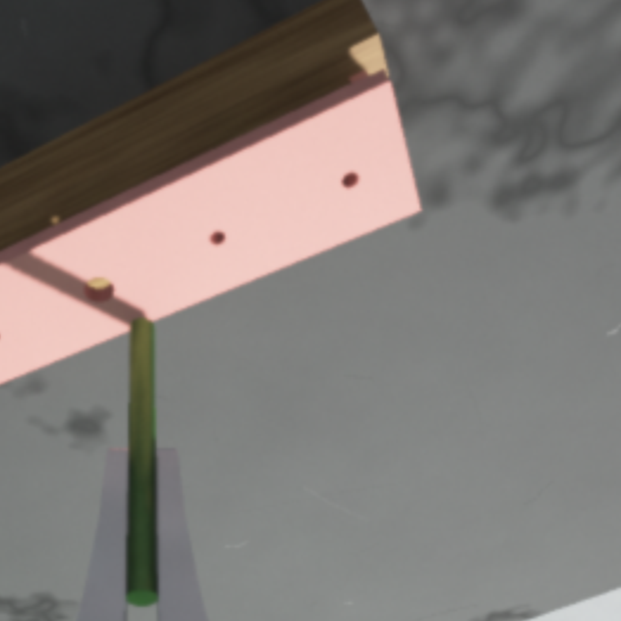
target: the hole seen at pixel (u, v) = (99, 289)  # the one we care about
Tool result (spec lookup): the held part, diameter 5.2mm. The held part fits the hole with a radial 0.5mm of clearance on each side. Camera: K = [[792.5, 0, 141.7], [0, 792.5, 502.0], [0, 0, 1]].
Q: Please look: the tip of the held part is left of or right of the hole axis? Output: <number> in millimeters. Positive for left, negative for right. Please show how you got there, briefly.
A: Tip at (142, 327), hole at (99, 289)
Gap along the axis ≈ 1.8 mm
Pushed straight in, it lands at (141, 321)
Its miss has a component of 41.4 px right
Scale that way ≈ 4.94 px/mm
Offset = 41.4 / 4.94 = 8.4 mm
=> -8.4
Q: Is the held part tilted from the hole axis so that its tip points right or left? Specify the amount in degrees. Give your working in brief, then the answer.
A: Tip at (142, 327)
50 mm back along its center line: (142, 526)
If it were straight, that would be at (154, 525)
The difference has a component of 12.0 px left
At about 5.96 px/mm, that's 12.0 / 5.96 = 2.0 mm
Its tail end leans asin(2.0 / 50) = 2° that way, so its tip points right
=> 2 deg right
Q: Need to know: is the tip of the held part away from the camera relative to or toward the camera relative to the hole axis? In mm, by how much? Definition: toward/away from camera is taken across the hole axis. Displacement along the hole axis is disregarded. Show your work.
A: Tip at (142, 327), hole at (99, 289)
Gap along the axis ≈ 1.8 mm
Pushed straight in, it lands at (141, 321)
Its miss has a component of 32.7 px away from the camera
Scale that way ≈ 3.94 px/mm
Offset = 32.7 / 3.94 = 8.3 mm
=> 8.3 mm away
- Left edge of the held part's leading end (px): (129, 327)
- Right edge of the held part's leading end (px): (154, 327)
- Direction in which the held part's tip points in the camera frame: [0.00, -0.80, 0.60]
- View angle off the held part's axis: 41 deg
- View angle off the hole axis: 38 deg
